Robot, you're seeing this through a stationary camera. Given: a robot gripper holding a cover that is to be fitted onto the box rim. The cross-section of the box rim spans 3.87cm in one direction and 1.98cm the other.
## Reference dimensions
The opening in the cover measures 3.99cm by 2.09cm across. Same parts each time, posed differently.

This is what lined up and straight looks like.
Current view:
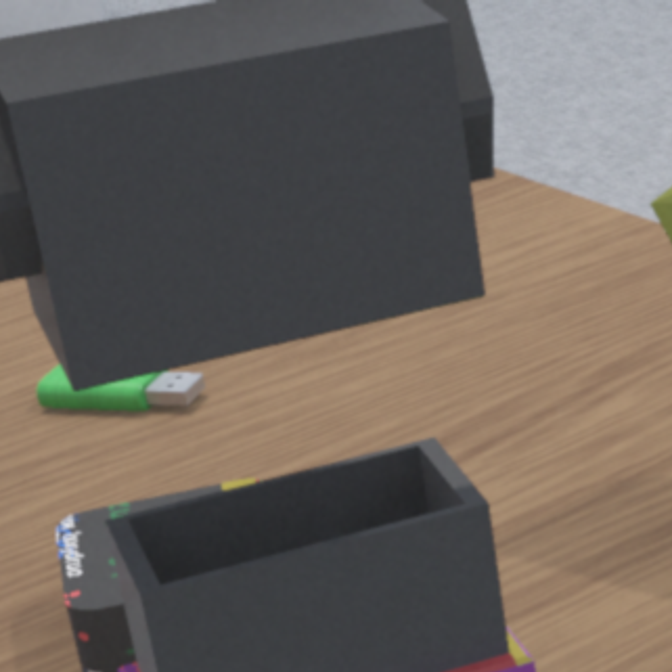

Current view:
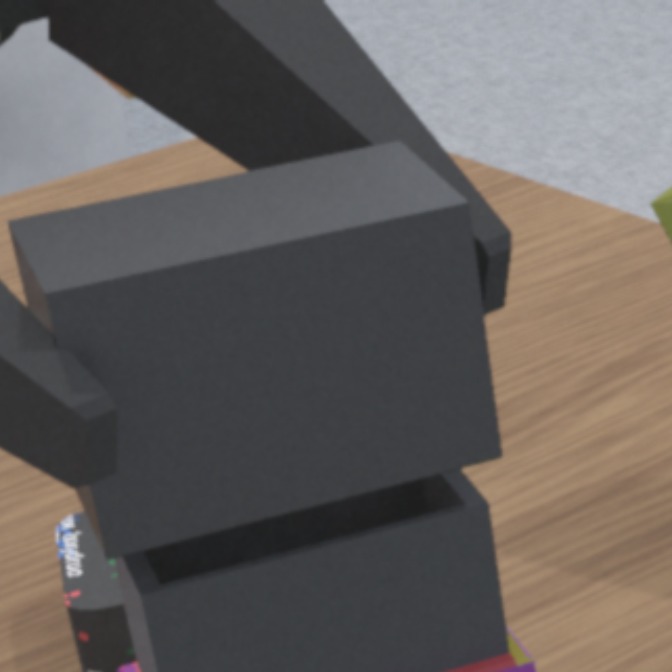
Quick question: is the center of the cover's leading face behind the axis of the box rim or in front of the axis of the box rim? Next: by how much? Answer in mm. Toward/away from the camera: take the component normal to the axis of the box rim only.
in front, 0.2 mm
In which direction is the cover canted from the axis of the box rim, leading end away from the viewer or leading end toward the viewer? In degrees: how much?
0°
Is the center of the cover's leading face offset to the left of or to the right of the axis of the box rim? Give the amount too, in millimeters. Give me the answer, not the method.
left, 0.5 mm
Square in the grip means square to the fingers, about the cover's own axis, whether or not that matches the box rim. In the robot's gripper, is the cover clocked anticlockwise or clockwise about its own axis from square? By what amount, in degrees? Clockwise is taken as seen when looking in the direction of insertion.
clockwise, 21°
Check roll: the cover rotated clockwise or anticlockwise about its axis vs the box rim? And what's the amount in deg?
0°
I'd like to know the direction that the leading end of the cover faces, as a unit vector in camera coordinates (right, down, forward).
[0.07, 0.88, 0.46]

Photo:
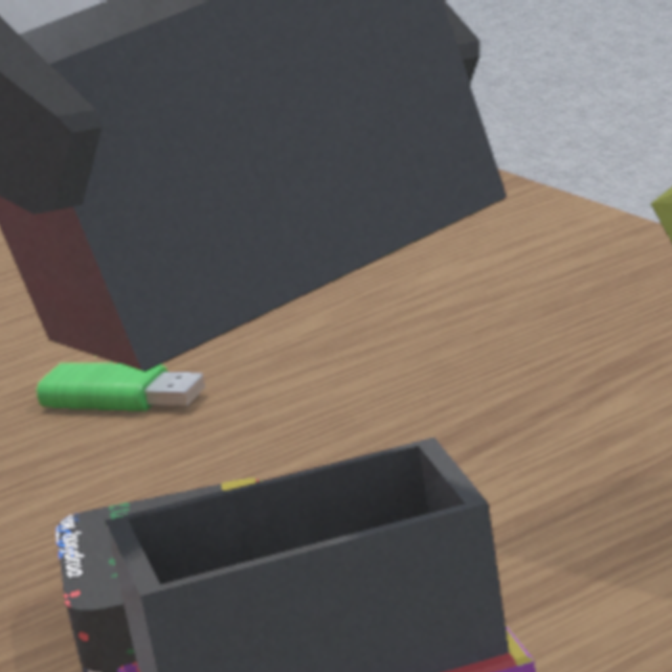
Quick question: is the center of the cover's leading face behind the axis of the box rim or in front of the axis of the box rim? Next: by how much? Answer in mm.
in front, 5.5 mm
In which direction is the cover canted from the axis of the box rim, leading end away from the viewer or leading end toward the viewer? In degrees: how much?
toward, 5°
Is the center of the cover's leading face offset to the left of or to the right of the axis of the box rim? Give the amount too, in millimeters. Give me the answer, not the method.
right, 2.9 mm
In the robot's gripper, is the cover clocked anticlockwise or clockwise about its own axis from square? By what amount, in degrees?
clockwise, 19°
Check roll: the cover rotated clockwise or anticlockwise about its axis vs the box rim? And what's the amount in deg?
anticlockwise, 14°
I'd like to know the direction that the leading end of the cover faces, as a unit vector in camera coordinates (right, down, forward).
[0.26, 0.87, 0.41]

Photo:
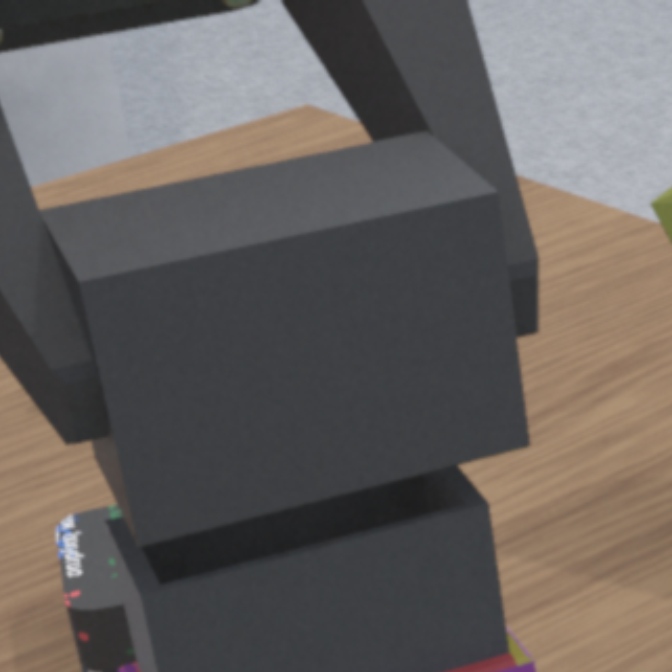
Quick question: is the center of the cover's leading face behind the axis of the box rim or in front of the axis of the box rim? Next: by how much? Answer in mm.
behind, 0.7 mm
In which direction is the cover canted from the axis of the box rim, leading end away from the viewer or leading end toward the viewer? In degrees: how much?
0°
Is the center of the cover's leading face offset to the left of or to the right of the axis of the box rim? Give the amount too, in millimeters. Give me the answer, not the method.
right, 2.8 mm
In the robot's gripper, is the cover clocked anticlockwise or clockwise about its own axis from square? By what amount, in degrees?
0°
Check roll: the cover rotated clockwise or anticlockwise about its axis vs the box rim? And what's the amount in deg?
0°
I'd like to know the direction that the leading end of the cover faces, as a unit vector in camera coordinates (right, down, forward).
[0.07, 0.88, 0.46]

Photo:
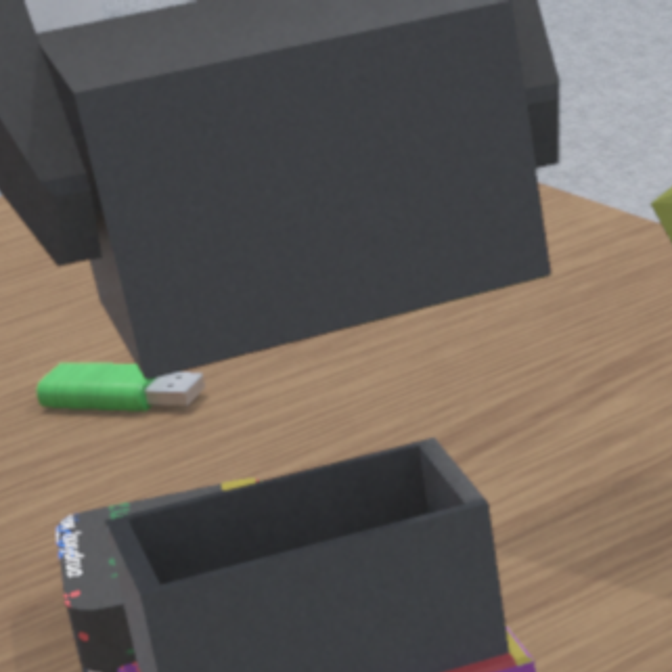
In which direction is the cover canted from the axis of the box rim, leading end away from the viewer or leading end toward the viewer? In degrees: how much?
0°
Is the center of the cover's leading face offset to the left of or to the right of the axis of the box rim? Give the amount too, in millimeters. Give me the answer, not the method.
right, 7.1 mm
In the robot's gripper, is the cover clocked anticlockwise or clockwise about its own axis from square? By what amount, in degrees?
anticlockwise, 1°
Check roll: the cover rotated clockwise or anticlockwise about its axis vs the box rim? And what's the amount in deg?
0°
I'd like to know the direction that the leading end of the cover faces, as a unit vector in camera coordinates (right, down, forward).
[0.09, 0.88, 0.47]

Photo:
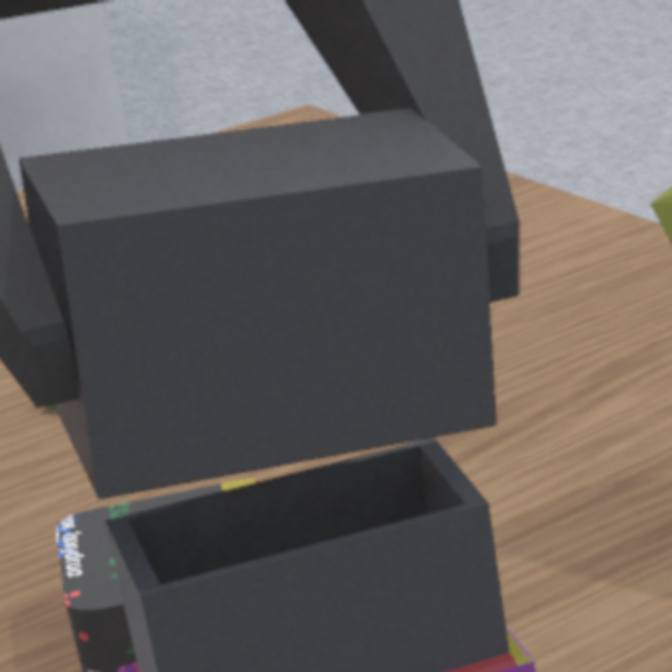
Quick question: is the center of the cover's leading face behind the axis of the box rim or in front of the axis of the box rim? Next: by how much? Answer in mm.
behind, 2.7 mm
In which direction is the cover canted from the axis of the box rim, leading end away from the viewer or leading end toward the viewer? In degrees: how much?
toward, 1°
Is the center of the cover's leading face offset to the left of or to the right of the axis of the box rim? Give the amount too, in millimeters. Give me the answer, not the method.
left, 0.3 mm
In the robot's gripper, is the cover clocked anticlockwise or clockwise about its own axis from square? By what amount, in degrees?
0°
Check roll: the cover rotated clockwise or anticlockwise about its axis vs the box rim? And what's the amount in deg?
0°
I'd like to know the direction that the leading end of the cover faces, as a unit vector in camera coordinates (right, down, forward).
[0.00, 0.90, 0.44]

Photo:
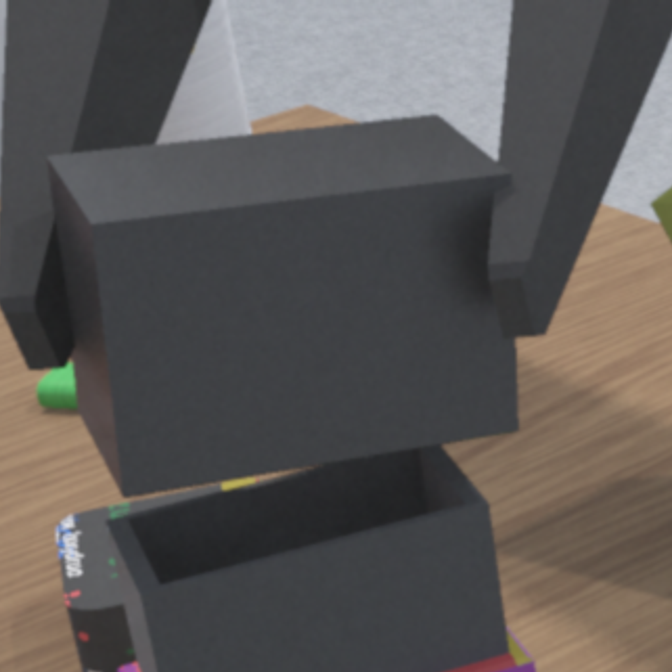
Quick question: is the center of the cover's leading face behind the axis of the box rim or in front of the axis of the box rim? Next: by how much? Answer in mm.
behind, 2.6 mm
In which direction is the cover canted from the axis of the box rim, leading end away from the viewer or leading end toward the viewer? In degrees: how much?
toward, 1°
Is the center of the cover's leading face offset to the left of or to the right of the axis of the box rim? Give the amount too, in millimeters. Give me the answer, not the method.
right, 1.9 mm
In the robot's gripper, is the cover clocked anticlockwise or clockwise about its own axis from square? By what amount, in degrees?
anticlockwise, 28°
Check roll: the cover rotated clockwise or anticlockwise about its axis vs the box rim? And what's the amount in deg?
anticlockwise, 1°
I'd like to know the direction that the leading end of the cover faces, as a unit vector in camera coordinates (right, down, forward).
[-0.02, 0.90, 0.43]

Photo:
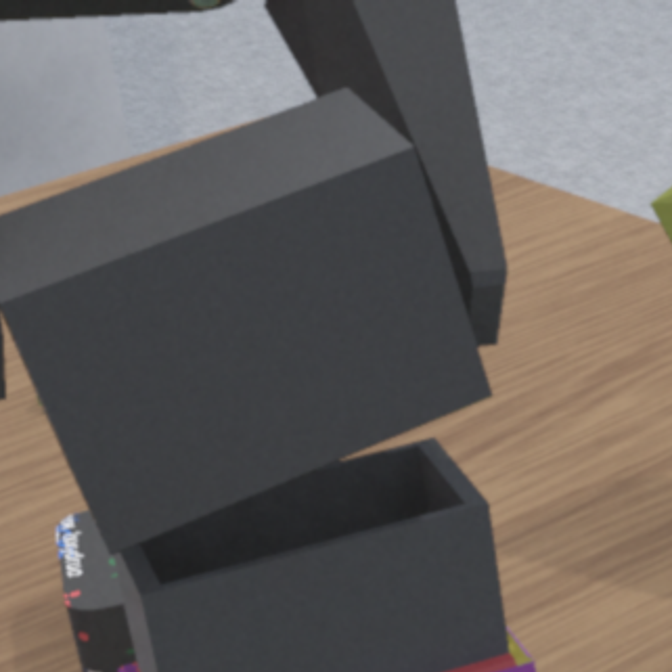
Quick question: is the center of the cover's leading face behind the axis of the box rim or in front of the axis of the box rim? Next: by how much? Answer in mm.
0.0 mm
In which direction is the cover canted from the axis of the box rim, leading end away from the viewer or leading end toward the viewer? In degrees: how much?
away, 2°
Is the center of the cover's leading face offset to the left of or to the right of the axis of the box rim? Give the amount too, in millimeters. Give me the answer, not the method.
left, 0.4 mm
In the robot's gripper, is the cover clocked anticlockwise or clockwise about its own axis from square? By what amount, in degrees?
0°
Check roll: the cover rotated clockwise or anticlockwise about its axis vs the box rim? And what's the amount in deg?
0°
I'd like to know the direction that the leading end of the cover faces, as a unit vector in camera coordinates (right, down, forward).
[0.21, 0.83, 0.52]
